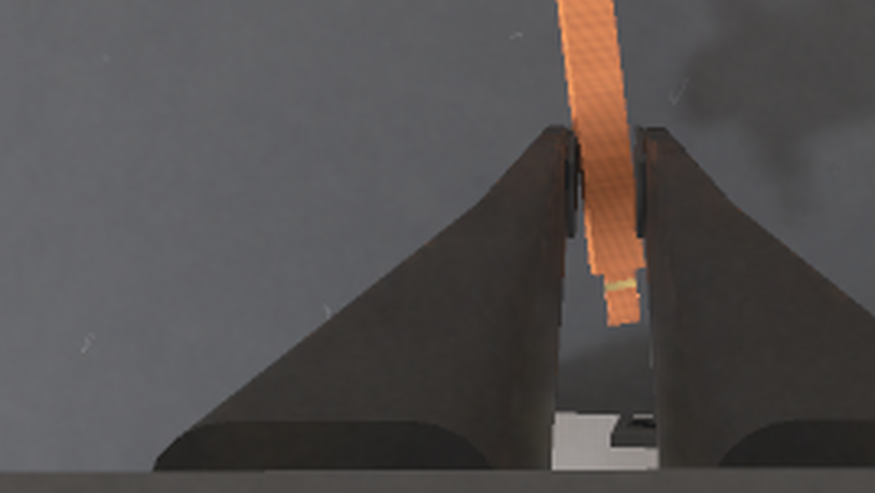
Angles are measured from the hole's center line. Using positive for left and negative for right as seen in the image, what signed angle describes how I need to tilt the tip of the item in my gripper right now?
5°
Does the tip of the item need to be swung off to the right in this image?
No.
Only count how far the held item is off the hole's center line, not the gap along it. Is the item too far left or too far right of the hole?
left
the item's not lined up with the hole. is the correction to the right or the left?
to the right
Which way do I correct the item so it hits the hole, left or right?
right
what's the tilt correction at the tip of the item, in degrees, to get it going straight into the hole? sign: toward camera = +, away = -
-8°
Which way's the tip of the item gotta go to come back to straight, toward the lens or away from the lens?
Away
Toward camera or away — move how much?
2.1 mm away from the camera.
